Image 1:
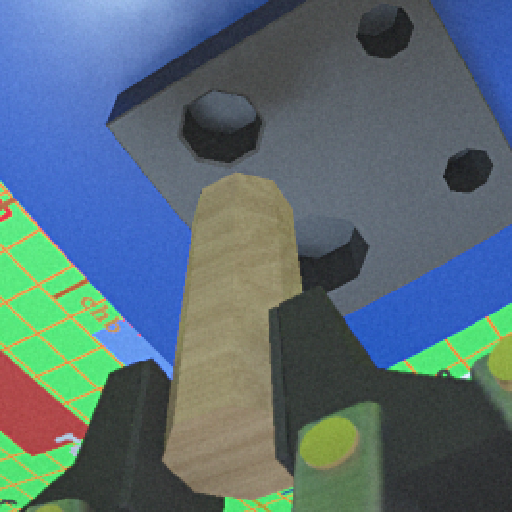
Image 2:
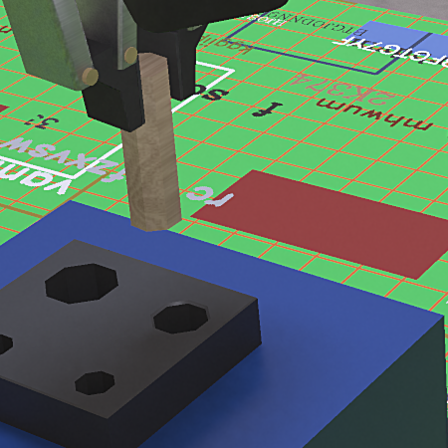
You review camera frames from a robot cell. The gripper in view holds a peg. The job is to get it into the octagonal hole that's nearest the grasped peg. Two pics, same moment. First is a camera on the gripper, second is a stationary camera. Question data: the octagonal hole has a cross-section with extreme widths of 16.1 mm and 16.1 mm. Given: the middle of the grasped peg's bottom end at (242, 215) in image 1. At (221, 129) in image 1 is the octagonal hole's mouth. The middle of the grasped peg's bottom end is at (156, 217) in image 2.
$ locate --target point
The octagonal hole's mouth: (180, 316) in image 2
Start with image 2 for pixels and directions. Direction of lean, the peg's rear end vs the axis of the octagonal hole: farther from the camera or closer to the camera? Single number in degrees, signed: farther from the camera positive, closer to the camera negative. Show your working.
If it were straight, the peg would be seen about 61° from end-on
It's seen about 58° from end-on
Its rear end leans 61 - 58 = 3° closer to the camera, so its tip points farther from the camera
Final answer: -3
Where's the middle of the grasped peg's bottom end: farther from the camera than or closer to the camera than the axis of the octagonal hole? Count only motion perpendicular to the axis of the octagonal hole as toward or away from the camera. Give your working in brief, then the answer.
Image 2: tip at (156, 217), octagonal hole at (180, 316)
Image 1: tip at (242, 215), octagonal hole at (221, 129)
Let g be the gap along the axis, d the offset away from image 2's camera, and s the offset to the right in image 2
s ≈ -3.6 mm
In image 2 it looks 29.6 mm out along the axis: 0.84 g + 0.54 d = 29.6
In image 1 it looks 13.6 mm out along the axis: 0.44 g + 0.88 d - 0.17 s = 13.6
Solving: g = 37.9 mm, d = -4.2 mm
Final answer: Closer
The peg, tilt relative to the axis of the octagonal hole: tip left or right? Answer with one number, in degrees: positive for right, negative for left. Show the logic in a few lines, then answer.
Tip at (156, 217)
30 mm back along its center line: (146, 127)
If it were straight, that would be at (144, 125)
The difference has a component of 1.8 px right
At about 3.56 px/mm, that's 1.8 / 3.56 = 0.5 mm
Its rear end leans asin(0.5 / 30) = 1° that way, so its tip points left
Final answer: -1
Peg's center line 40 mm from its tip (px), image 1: (241, 392)
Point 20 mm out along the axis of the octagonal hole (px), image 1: (218, 176)
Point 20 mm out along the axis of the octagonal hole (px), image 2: (173, 260)
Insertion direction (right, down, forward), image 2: [0.05, 0.87, 0.48]
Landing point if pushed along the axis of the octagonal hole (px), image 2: (169, 324)
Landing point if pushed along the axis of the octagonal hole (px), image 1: (242, 118)
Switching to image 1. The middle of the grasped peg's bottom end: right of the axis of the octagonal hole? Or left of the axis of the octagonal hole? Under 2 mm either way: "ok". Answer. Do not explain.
Right
